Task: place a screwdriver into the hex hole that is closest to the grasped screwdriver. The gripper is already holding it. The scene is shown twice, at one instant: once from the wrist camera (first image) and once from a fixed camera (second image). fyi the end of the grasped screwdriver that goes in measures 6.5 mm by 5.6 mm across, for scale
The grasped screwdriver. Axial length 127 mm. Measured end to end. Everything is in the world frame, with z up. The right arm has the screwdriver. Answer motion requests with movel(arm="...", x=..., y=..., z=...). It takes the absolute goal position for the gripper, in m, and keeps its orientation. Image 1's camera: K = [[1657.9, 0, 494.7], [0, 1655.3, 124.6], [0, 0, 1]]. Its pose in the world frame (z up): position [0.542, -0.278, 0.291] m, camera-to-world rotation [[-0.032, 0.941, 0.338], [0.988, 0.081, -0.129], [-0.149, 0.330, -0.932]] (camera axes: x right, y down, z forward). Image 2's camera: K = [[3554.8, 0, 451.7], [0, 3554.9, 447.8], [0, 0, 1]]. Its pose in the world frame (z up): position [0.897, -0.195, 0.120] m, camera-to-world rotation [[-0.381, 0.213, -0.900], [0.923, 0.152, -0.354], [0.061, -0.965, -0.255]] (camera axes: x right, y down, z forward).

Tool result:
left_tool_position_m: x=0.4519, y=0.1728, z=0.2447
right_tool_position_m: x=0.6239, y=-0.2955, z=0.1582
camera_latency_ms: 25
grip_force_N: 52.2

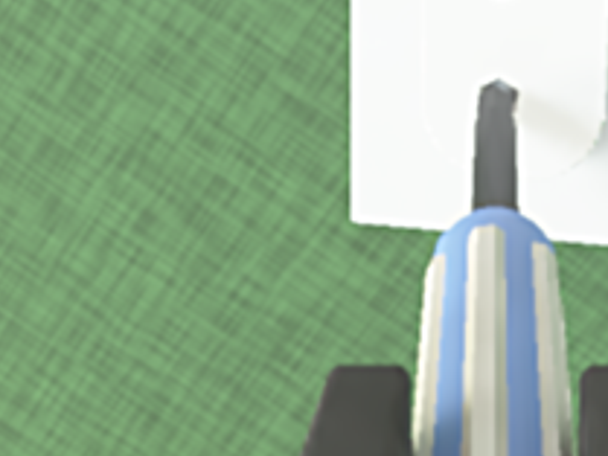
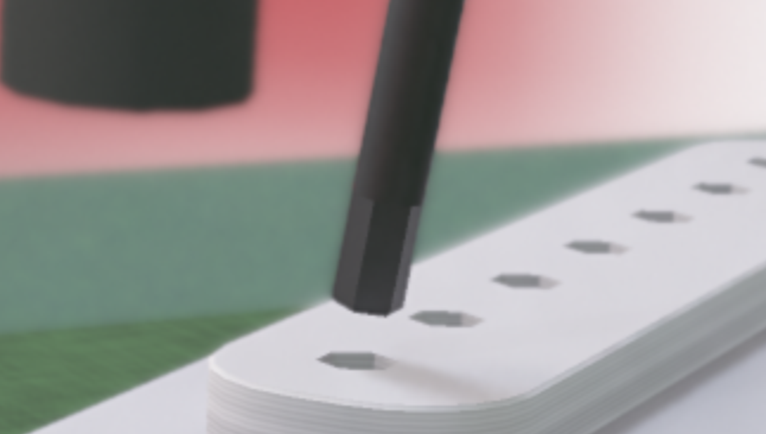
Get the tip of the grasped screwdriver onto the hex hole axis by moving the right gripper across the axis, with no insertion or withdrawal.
movel(arm="right", x=0.6246, y=-0.2957, z=0.1582)

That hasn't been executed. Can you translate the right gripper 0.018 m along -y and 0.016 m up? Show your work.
Now at x=0.6239, y=-0.2955, z=0.1582
Move by x=0.0000, y=-0.0180, z=0.0160
x: 0.6239 + 0.0000 = 0.6239
y: -0.2955 - 0.0180 = -0.3135
z: 0.1582 + 0.0160 = 0.1742
Final answer: movel(arm="right", x=0.6239, y=-0.3135, z=0.1742)
